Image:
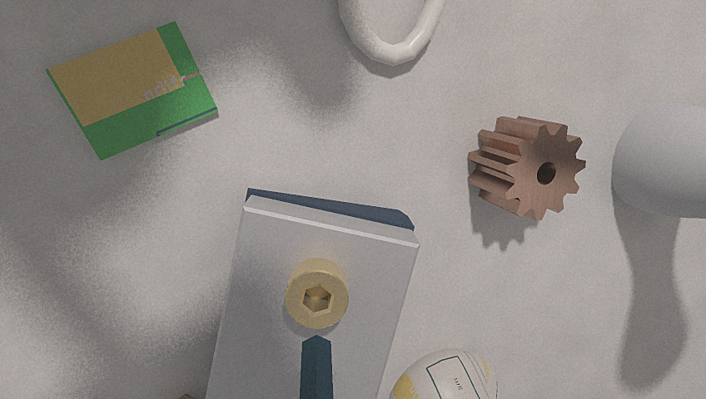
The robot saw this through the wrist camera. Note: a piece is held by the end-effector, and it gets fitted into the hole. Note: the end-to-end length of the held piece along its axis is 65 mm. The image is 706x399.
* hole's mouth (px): (316, 300)
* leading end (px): (316, 347)
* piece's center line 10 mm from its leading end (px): (316, 383)
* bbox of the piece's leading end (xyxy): [302, 334, 330, 359]
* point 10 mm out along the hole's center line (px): (315, 319)
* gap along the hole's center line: 22.4 mm
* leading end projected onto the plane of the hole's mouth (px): (319, 299)
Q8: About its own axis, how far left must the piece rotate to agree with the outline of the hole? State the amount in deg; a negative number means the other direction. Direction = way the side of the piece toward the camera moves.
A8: -12
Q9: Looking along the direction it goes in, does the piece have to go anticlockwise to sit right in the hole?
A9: No
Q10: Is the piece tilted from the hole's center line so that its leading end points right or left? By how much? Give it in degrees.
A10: left, 2 deg
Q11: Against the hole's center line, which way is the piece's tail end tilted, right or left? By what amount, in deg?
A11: right, 2 deg
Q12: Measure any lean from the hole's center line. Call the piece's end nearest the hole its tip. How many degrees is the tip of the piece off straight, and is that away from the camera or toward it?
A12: 8°, toward the camera
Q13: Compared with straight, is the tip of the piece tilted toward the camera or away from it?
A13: The tip is tilted 8° toward the camera.
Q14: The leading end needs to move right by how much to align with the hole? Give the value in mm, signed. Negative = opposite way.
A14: -0.5
